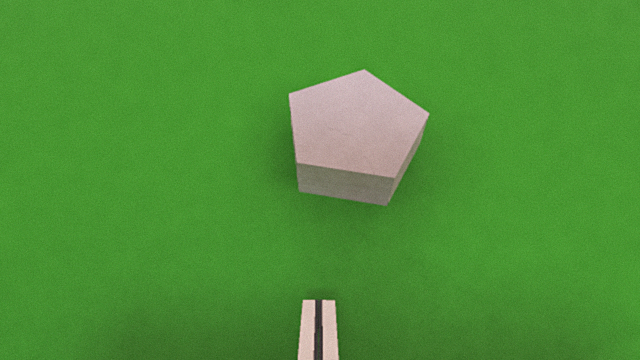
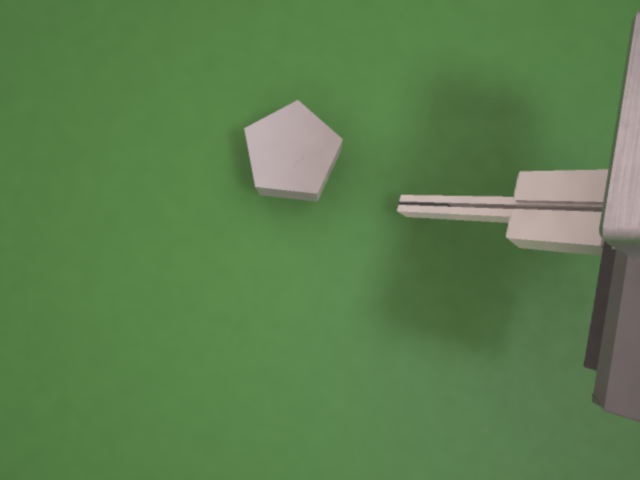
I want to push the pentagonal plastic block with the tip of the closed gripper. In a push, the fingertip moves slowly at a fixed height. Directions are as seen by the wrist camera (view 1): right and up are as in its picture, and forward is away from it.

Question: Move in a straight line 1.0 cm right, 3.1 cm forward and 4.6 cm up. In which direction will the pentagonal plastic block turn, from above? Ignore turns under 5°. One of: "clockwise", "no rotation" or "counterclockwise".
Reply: no rotation

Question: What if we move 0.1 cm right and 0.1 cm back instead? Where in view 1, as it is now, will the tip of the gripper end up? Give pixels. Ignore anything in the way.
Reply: (321, 315)

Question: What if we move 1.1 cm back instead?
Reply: (318, 328)

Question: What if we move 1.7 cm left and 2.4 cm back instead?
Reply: (247, 347)

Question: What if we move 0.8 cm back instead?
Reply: (318, 324)

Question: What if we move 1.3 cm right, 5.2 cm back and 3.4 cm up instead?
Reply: (391, 220)
